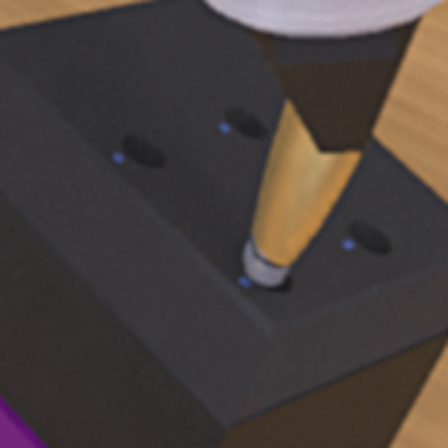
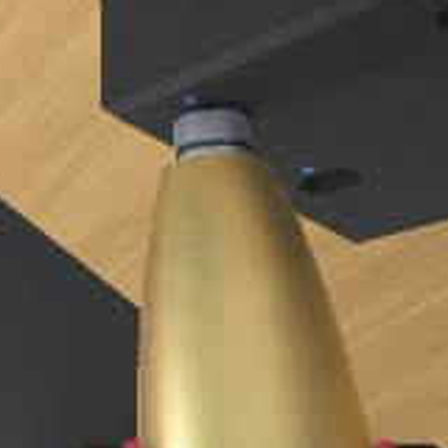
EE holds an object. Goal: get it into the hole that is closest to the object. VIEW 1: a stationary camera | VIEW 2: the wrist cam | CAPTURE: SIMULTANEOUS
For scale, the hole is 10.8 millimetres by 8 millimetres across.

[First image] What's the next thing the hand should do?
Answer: Twist the object 36.7 deg anticlockwise, as seen from its tail end. Move the object 2 mm to the right and 2 mm further from the camera. Then slide it straight in.
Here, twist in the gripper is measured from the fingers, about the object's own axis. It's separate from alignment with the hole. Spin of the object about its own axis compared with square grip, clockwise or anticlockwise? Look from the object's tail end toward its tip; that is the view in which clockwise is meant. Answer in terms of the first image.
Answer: anticlockwise
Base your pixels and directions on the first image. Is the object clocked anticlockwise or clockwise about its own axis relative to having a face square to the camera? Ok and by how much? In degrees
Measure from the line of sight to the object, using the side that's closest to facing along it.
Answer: anticlockwise, 22.0 deg
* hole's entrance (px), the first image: (269,273)
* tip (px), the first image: (262,268)
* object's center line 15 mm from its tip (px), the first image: (289,206)
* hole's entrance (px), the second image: (219,115)
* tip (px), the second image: (210,123)
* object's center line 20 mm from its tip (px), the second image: (229,267)
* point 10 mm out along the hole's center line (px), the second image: (227,182)
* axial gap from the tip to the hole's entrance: 2 mm
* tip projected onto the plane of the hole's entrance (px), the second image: (208,108)
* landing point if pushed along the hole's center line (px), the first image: (258,276)
